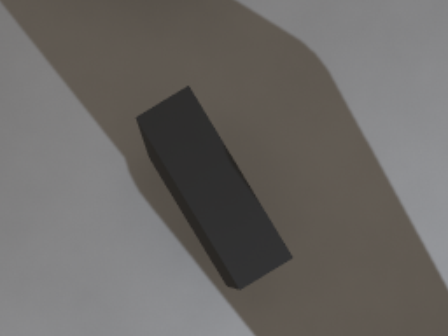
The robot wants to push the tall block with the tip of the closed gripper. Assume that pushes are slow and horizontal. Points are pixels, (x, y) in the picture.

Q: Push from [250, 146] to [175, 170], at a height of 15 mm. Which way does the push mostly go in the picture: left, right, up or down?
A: left

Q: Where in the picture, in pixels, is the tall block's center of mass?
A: [210, 200]

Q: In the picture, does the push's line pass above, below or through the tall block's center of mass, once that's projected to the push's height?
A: Above it

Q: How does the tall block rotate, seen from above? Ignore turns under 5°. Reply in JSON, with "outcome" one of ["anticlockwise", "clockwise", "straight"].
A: {"outcome": "anticlockwise"}
